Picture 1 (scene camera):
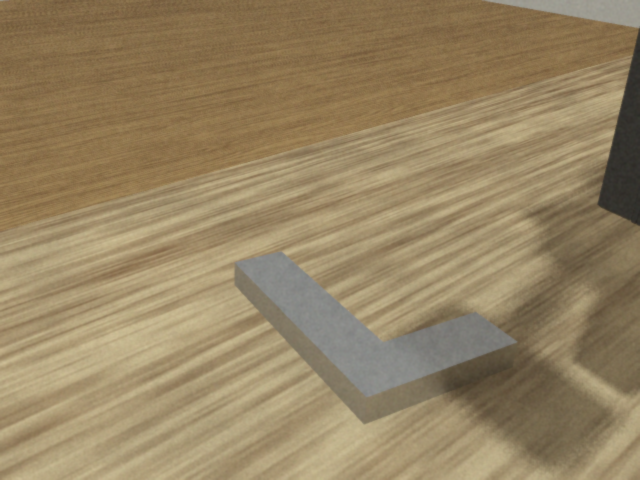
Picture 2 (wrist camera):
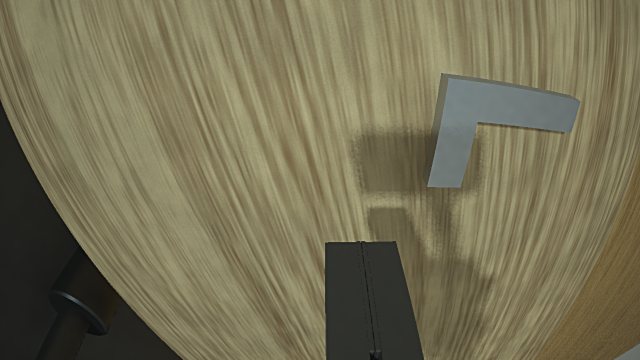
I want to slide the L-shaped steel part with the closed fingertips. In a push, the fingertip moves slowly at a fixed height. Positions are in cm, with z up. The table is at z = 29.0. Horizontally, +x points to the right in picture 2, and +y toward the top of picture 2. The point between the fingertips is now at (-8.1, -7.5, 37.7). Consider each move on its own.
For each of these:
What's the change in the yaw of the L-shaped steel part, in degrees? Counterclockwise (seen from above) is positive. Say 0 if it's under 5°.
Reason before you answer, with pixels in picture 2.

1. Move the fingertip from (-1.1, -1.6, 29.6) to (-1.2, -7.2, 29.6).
Center of mass: (496, 118)
Path: (479, 50) to (460, 145)
Looking along the push, its line passes 2.1 cm right of the center of mass.
Pushing on the right turns it counterclockwise.
Answer: 38

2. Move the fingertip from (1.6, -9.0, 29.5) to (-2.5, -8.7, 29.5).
Center of mass: (496, 118)
Path: (490, 170) to (434, 165)
Looking along the push, its line passes 3.6 cm left of the center of mass.
Pushing on the left turns it clockwise.
Answer: -25

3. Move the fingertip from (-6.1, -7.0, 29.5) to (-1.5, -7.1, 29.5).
Center of mass: (496, 118)
Path: (380, 138) to (455, 142)
Looking along the push, its line passes 1.7 cm right of the center of mass.
Pushing on the right turns it counterclockwise.
Answer: 8

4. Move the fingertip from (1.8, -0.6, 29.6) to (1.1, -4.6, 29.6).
Center of mass: (496, 118)
Path: (523, 41) to (501, 105)
Looking along the push, its line passes 0.1 cm left of the center of mass.
That leaves almost no lever to turn it.
Answer: 0

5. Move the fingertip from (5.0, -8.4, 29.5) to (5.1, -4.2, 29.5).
Center of mass: (496, 118)
Path: (532, 164) to (550, 106)
Looking along the push, its line passes 4.1 cm right of the center of mass.
Pushing on the right turns it counterclockwise.
Answer: 19
